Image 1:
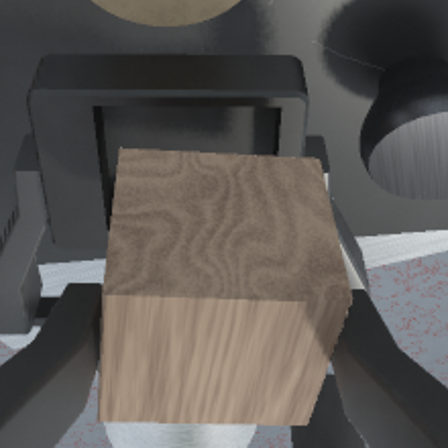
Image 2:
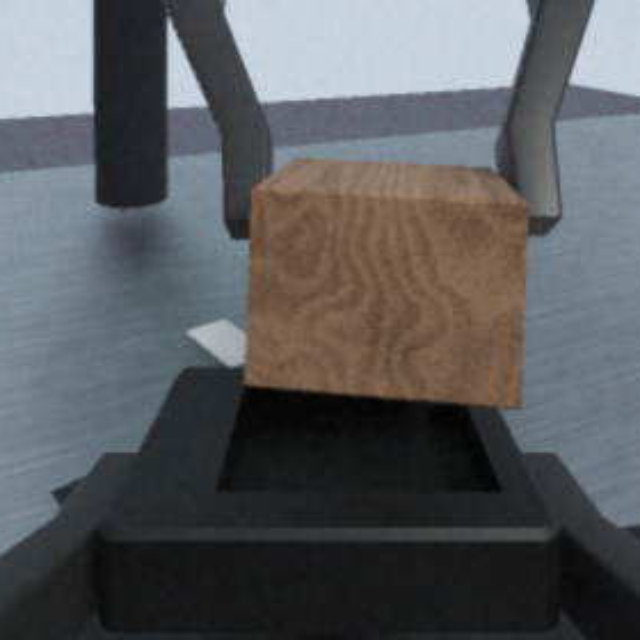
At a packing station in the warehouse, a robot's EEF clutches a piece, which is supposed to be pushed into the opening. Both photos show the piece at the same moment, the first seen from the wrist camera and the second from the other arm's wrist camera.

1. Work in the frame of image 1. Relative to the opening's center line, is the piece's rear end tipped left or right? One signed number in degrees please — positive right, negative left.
2
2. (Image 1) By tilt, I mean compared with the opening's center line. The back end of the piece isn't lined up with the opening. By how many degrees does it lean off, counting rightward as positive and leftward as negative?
+2°
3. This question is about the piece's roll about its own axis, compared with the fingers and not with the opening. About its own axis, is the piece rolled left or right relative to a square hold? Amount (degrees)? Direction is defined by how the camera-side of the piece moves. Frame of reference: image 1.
6° right
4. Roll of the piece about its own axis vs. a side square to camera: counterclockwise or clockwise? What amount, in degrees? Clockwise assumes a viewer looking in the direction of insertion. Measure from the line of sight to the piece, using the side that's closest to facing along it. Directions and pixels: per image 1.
8° clockwise
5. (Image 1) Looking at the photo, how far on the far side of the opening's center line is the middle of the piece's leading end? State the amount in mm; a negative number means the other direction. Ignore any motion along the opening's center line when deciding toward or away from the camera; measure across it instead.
-1.1
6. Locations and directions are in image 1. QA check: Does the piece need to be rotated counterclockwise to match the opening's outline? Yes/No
Yes
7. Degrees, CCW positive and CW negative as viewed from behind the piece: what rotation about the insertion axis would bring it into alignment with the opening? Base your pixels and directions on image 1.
6°
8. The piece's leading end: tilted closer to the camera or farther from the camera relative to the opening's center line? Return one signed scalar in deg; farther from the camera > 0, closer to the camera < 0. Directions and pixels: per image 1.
0
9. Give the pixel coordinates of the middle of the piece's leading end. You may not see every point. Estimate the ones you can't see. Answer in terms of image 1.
[210, 218]
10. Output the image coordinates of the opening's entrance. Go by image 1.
[188, 172]
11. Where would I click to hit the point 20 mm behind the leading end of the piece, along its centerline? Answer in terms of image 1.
[212, 285]
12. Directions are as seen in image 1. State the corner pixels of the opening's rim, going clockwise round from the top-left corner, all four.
[92, 106], [281, 107], [272, 231], [106, 229]
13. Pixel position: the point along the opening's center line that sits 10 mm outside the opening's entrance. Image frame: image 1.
[187, 200]
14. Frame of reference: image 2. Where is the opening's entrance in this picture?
[354, 422]
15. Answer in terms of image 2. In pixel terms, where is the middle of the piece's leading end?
[383, 347]
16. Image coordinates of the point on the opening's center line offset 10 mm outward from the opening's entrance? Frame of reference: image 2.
[354, 378]
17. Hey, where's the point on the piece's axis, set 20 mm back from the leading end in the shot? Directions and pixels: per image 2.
[387, 259]
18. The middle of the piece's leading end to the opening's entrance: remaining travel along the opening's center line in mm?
16.8 mm
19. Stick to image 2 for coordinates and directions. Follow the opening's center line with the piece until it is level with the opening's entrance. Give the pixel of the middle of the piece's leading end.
[383, 420]
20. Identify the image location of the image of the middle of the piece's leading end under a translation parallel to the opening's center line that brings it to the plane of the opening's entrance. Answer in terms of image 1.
[210, 170]
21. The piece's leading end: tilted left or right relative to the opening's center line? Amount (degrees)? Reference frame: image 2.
2° left
